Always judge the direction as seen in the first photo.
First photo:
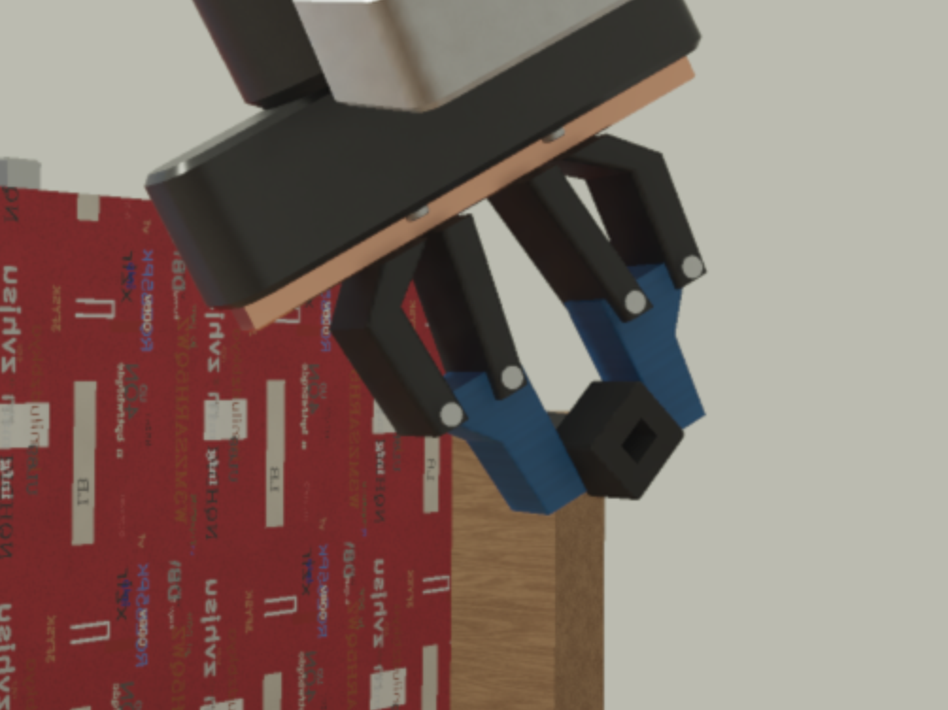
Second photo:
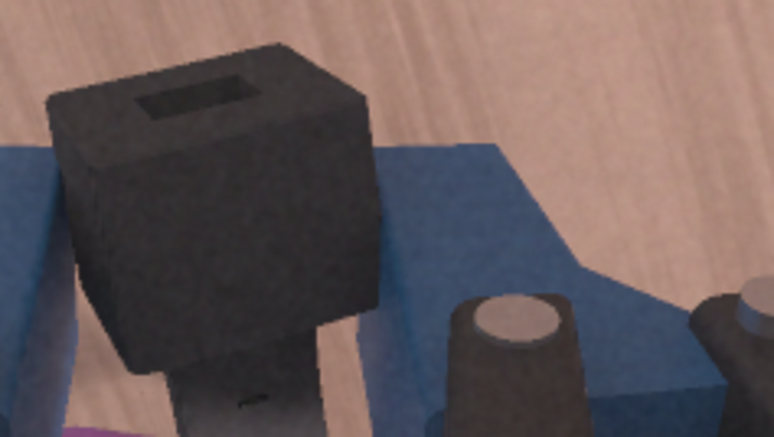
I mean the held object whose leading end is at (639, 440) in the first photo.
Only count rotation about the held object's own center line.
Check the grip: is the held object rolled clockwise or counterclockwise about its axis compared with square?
counterclockwise
